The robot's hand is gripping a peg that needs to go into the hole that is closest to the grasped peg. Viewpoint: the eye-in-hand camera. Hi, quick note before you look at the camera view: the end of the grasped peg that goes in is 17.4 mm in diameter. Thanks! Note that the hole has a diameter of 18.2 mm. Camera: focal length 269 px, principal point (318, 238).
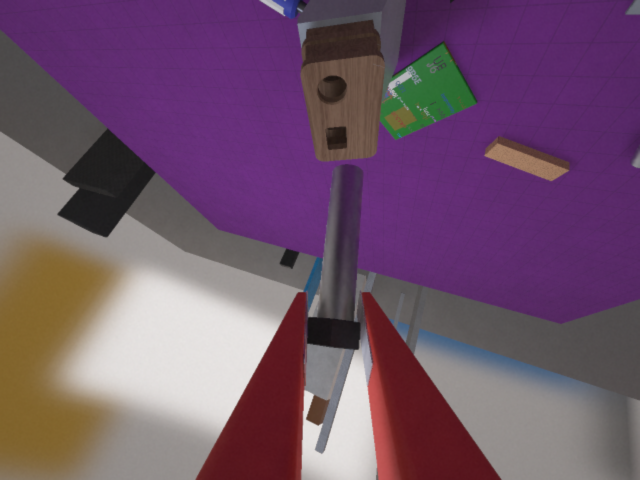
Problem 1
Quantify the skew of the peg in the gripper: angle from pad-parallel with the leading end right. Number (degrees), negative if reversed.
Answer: +6

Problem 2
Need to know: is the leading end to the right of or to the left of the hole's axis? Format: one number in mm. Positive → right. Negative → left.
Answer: +6.6

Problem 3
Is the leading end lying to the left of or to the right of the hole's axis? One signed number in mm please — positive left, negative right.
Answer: -6.6

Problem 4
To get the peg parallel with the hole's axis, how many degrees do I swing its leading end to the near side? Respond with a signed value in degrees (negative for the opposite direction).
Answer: -6

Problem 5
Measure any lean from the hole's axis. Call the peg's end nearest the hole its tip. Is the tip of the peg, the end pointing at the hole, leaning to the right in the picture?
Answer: Yes

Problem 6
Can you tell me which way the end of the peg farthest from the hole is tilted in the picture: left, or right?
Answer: Left

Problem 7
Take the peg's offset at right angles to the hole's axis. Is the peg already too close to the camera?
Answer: No

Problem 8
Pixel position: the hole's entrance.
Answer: (332, 90)

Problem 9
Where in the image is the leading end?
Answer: (347, 173)

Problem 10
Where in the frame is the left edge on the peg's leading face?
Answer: (332, 172)

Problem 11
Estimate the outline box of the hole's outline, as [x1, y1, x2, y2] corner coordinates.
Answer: [318, 76, 347, 103]

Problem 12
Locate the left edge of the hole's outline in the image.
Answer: (318, 92)

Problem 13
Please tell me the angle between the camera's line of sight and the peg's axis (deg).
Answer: 57

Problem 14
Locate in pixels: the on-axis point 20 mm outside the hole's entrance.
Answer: (333, 112)

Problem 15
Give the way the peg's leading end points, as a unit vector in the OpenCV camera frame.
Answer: [0.11, -0.94, 0.33]

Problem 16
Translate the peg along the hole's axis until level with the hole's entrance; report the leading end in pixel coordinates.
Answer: (343, 103)
